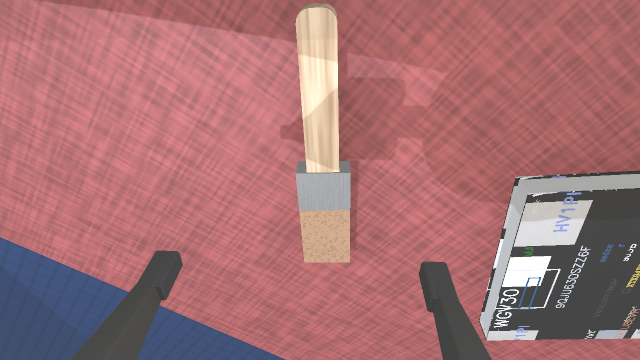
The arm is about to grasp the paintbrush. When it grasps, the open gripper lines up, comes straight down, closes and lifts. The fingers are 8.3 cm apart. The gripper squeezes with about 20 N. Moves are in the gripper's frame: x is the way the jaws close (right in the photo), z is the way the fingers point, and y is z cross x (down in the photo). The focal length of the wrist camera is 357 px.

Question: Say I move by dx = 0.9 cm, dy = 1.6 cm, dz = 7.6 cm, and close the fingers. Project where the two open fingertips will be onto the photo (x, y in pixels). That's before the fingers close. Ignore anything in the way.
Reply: [253, 178] and [404, 183]

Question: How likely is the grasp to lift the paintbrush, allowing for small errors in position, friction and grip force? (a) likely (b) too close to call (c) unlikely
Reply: c
